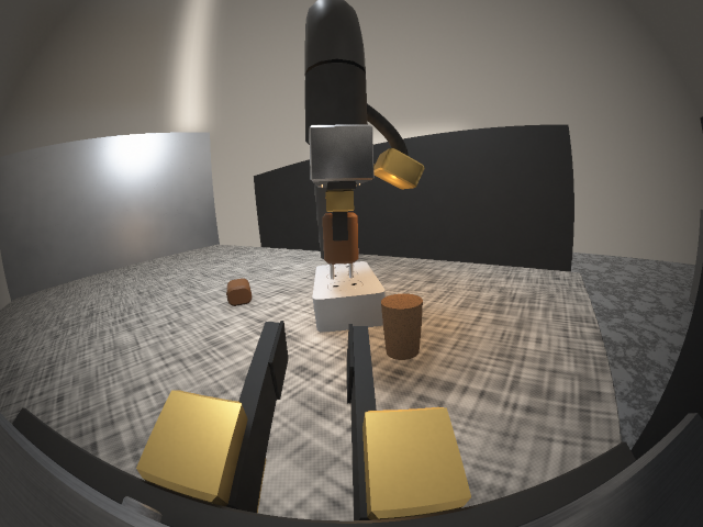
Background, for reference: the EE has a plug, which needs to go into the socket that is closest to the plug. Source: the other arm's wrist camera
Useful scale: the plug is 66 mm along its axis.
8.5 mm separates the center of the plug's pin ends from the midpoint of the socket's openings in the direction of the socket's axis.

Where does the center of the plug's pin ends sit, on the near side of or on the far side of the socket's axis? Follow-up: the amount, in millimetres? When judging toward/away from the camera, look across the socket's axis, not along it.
Can't tell exactly from this view: somewhere between 15.0 mm to the near side and 1.0 mm to the far side. A closer look or another angle would help.
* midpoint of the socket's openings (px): (344, 285)
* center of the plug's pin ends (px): (341, 278)
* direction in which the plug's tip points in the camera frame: [0.03, 0.97, 0.24]
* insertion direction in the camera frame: [0.08, 0.97, 0.22]
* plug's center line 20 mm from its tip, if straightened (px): (340, 259)
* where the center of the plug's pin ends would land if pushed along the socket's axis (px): (342, 286)
